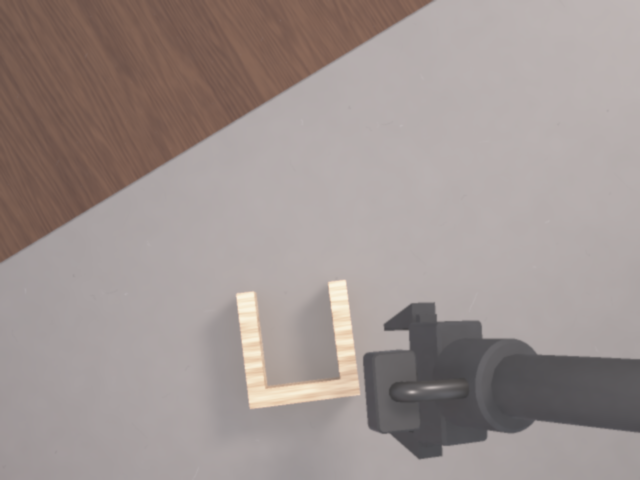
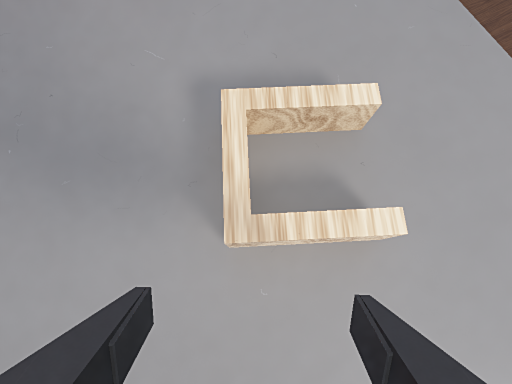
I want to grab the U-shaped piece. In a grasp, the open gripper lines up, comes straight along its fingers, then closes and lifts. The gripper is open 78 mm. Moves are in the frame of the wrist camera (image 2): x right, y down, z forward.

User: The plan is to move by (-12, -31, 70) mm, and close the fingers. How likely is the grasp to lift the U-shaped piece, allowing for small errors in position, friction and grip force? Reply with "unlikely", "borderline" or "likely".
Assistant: unlikely
